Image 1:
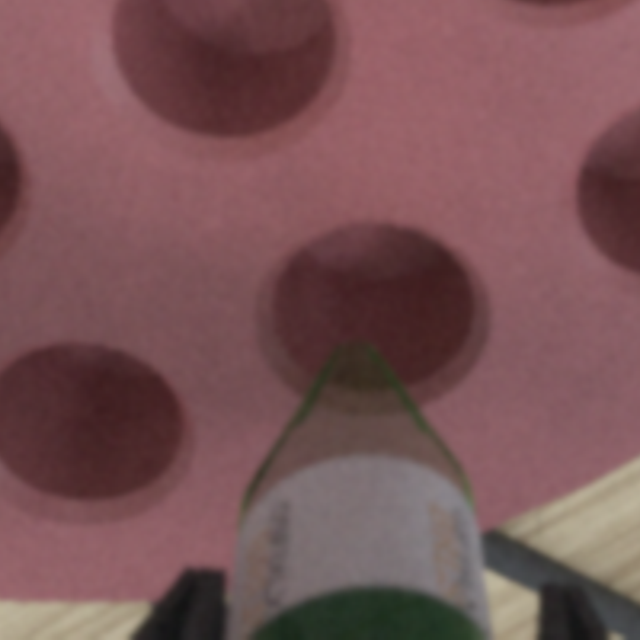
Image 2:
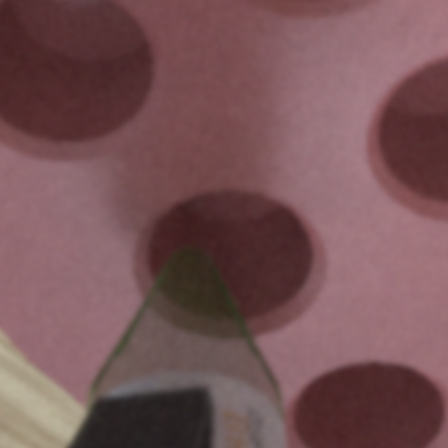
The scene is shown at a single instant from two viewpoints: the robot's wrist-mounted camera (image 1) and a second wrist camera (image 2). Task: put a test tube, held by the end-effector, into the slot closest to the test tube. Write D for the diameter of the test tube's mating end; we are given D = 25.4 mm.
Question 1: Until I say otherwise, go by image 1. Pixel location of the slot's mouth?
(373, 321)
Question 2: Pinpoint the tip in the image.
(353, 360)
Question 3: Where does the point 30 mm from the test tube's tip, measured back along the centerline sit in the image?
(358, 577)
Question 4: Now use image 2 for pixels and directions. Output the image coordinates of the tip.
(190, 261)
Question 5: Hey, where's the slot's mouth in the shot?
(230, 267)
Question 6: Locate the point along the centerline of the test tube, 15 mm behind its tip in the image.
(187, 349)
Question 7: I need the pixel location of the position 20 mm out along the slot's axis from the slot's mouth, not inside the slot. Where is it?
(228, 382)
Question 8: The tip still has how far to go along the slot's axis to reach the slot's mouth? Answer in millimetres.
0.4 mm
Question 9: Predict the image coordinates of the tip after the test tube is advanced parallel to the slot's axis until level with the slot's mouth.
(190, 259)
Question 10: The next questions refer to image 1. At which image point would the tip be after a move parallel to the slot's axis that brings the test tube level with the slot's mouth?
(354, 358)
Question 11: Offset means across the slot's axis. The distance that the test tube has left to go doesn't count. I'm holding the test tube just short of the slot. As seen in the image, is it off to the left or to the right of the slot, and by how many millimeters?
To the left, 2.2 mm
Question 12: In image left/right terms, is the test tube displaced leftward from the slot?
Yes
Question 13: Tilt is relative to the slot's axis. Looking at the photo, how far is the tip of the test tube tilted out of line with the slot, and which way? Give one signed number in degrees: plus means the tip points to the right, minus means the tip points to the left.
-4°
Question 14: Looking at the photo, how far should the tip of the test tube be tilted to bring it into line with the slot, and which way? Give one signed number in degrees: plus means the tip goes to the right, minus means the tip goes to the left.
4°
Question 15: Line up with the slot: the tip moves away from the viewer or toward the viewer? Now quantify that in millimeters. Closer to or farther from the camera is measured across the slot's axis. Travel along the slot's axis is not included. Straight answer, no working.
toward, 5.9 mm
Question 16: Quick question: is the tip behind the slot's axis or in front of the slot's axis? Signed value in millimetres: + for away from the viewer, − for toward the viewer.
5.9
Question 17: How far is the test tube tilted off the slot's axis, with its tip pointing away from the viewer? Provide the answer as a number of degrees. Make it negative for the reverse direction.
1
